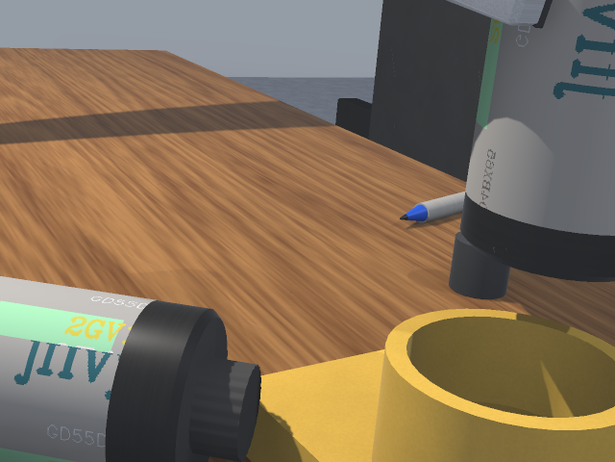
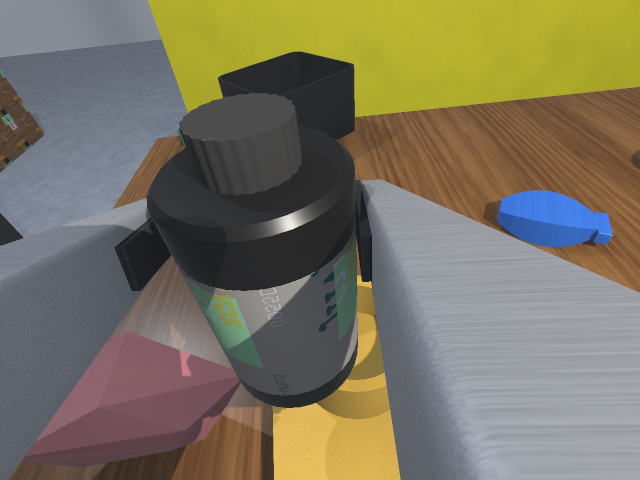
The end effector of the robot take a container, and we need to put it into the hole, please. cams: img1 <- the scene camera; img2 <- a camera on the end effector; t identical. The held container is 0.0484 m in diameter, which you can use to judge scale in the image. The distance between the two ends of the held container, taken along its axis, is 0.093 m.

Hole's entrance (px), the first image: [515, 361]
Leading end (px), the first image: [554, 248]
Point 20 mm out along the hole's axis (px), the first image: [528, 280]
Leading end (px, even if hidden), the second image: [296, 346]
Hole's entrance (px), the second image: [353, 327]
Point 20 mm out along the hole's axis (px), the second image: [352, 301]
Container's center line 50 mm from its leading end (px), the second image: [273, 257]
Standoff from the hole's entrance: 19.1 mm
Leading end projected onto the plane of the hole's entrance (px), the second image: [302, 368]
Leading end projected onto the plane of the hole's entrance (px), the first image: [542, 317]

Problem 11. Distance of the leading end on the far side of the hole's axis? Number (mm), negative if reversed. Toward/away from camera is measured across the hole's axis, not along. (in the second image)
-16.7

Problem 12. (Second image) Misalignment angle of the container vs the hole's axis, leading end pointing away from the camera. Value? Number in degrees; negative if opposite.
-0.7

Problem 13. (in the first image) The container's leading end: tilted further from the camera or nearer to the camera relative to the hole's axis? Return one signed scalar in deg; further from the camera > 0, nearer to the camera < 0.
0.6

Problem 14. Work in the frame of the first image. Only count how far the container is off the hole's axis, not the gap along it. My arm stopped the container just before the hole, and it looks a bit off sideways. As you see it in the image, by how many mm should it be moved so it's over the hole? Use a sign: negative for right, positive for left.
+4.5 mm
